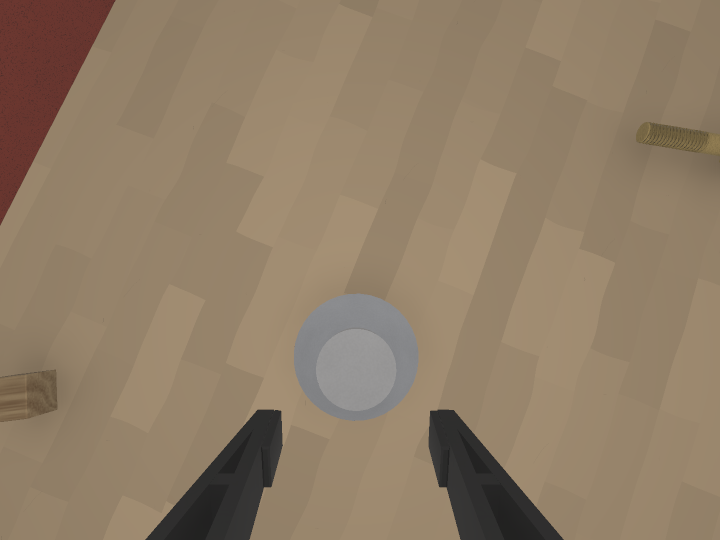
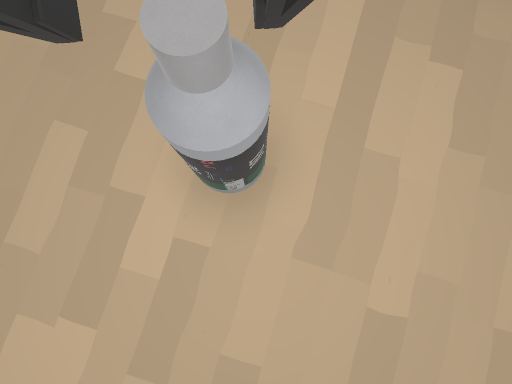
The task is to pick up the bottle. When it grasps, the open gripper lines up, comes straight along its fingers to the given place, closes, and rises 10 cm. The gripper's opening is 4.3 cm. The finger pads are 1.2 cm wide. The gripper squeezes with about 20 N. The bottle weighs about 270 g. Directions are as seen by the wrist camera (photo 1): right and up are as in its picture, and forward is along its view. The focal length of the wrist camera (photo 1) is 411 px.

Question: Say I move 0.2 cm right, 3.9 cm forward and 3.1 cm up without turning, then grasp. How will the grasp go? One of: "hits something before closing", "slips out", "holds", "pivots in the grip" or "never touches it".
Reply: slips out

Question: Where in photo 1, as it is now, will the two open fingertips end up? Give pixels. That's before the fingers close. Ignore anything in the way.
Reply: [305, 309] and [416, 310]

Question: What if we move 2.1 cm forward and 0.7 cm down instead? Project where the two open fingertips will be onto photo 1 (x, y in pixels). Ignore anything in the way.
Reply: [293, 426] and [418, 426]

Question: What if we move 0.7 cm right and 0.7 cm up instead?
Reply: [305, 402] and [452, 402]

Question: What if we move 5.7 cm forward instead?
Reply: [307, 377] and [406, 377]

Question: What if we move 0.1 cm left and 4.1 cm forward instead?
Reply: [298, 387] and [408, 387]

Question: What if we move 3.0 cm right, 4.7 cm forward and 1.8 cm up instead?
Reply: [377, 338] and [483, 338]

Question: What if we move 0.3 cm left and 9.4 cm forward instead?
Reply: [310, 358] and [392, 358]

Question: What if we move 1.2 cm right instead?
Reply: [322, 427] and [469, 427]
